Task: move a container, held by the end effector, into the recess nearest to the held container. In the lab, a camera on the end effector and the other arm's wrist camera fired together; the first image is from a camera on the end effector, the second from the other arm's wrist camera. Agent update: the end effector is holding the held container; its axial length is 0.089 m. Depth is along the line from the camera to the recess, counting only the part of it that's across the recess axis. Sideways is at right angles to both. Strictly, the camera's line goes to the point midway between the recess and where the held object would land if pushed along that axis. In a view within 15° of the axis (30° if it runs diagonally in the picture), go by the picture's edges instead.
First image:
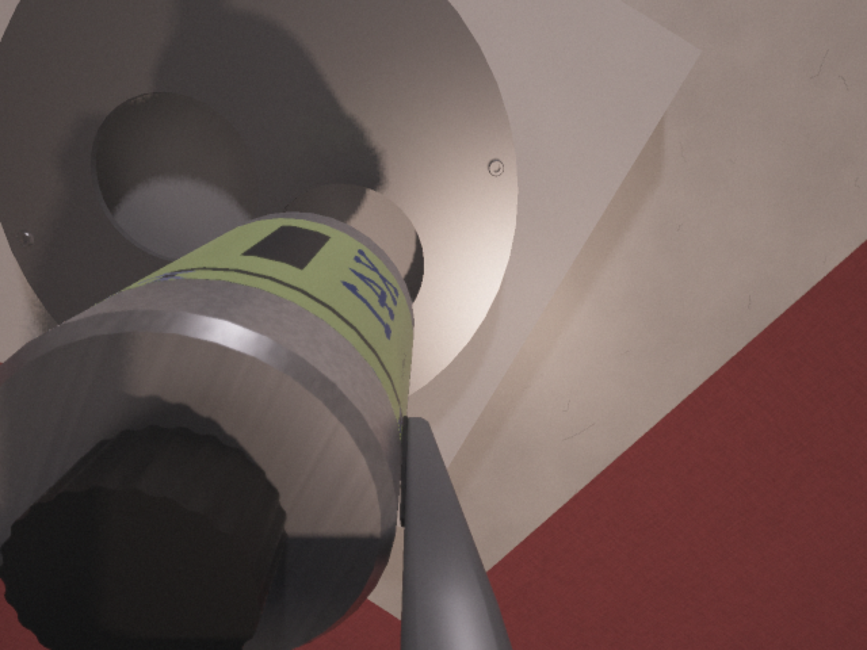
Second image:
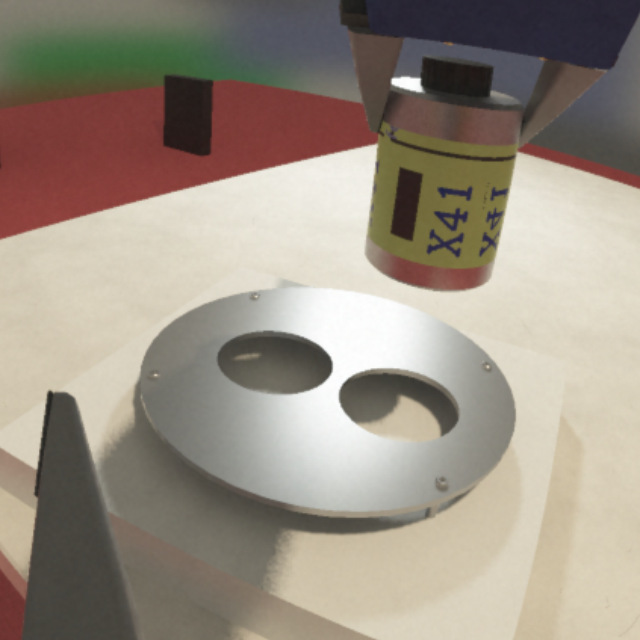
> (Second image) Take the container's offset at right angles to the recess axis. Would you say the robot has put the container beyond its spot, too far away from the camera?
Yes

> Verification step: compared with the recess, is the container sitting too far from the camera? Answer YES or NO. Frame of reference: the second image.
YES

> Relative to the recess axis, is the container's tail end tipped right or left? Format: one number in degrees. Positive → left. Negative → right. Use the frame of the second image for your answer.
0
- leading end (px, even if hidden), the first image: (305, 321)
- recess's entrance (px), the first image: (345, 264)
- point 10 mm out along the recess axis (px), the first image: (341, 270)
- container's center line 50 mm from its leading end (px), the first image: (243, 417)
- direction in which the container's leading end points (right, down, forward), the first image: [0.00, -0.35, 0.94]
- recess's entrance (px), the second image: (399, 402)
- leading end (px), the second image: (427, 263)
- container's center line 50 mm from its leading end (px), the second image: (446, 153)
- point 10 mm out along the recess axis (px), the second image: (403, 385)
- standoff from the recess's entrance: 73 mm
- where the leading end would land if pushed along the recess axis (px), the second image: (399, 399)
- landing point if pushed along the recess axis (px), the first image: (346, 258)
